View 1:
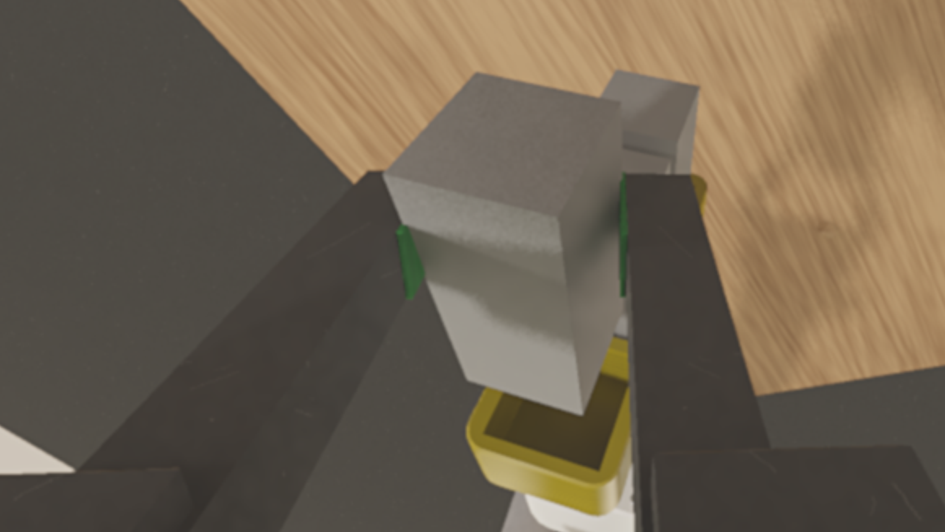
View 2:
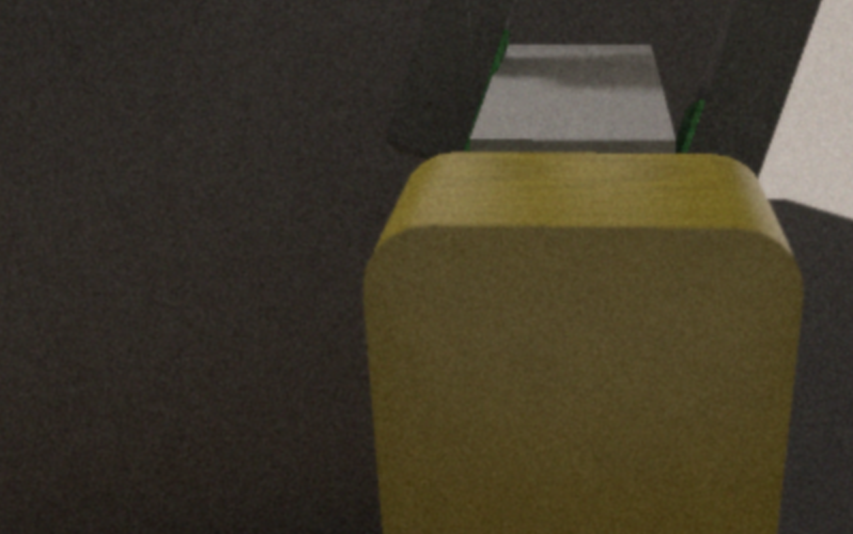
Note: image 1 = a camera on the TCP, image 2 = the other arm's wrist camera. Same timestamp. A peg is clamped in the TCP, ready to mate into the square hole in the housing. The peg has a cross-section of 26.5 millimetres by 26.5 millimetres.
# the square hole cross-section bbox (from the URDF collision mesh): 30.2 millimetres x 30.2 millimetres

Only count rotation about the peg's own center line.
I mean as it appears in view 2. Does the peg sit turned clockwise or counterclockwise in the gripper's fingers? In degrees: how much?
counterclockwise, 19°
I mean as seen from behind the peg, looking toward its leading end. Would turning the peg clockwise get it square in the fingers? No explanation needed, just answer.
no
